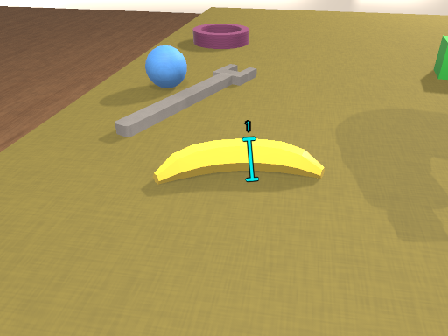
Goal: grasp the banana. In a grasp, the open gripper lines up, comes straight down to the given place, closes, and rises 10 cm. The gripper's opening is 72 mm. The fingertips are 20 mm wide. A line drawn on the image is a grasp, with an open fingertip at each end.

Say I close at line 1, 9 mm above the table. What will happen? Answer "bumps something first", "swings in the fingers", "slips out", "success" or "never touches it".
success
